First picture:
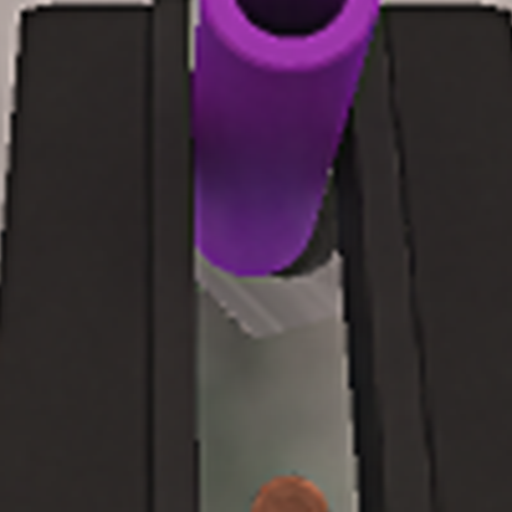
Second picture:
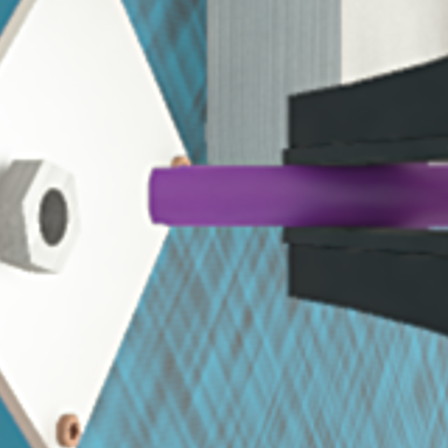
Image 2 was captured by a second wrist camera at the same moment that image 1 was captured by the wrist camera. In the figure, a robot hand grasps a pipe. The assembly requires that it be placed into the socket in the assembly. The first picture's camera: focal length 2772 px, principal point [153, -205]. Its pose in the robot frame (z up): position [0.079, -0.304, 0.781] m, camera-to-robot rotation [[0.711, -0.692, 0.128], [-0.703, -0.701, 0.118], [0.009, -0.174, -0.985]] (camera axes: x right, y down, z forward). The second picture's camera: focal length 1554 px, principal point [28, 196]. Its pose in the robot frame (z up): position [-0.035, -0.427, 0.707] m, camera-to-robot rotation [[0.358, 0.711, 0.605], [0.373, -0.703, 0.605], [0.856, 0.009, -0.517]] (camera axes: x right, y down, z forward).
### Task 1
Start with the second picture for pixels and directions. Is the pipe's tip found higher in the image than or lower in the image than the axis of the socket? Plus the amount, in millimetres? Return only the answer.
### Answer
higher, 2.8 mm

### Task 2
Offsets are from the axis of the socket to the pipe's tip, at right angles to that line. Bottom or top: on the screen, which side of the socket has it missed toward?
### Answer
top

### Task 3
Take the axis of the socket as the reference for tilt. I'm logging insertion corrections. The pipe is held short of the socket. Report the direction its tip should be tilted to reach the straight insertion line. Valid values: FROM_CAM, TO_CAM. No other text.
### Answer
FROM_CAM

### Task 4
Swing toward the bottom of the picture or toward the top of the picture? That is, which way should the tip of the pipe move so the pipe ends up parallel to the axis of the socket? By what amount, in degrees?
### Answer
up, 1 degree

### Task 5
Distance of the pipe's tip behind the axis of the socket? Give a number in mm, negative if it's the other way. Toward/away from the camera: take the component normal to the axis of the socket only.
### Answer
-0.2
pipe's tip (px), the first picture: [250, 212]
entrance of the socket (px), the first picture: [285, 215]
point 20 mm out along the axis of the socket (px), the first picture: [305, 206]
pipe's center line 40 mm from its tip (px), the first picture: [280, 39]
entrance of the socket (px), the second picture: [53, 217]
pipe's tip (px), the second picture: [155, 196]
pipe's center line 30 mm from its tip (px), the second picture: [403, 196]
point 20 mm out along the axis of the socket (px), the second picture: [195, 219]
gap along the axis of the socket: 14.6 mm
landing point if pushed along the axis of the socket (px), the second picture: [52, 195]
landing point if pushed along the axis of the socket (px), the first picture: [240, 218]
